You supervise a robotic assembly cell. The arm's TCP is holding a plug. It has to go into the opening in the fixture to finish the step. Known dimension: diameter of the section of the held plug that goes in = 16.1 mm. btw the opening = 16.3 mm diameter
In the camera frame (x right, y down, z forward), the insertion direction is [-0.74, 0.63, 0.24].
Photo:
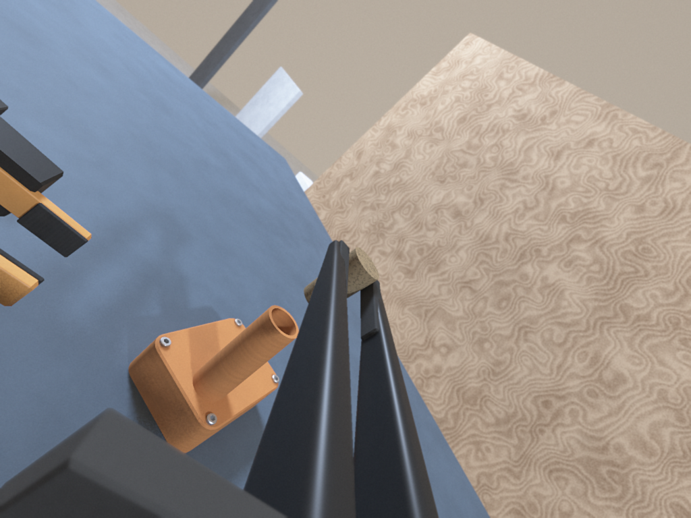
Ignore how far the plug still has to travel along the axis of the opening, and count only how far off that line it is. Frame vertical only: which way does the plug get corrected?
Toward the top

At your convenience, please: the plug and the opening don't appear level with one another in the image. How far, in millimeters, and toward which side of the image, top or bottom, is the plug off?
Toward the bottom, 1.2 mm

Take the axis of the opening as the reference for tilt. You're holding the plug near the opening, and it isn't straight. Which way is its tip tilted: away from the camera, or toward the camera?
away

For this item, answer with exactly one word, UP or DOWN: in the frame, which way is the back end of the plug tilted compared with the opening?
DOWN

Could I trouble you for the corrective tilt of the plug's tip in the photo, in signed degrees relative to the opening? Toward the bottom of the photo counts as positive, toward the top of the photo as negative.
+5°

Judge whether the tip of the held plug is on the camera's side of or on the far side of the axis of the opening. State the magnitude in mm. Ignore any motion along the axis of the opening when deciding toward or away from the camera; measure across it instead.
Camera's side, 3.0 mm

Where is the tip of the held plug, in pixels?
(314,299)

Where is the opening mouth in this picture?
(284,321)

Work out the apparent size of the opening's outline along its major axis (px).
33 px

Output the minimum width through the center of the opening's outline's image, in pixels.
16 px

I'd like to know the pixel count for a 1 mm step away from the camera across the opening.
1.0

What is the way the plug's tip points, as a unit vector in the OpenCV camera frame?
[-0.78, 0.54, 0.31]

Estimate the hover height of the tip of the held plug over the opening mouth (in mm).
20.8 mm

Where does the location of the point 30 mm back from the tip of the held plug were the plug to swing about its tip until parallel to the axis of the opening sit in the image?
(362,258)

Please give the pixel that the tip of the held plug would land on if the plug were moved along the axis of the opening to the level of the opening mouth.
(283,325)
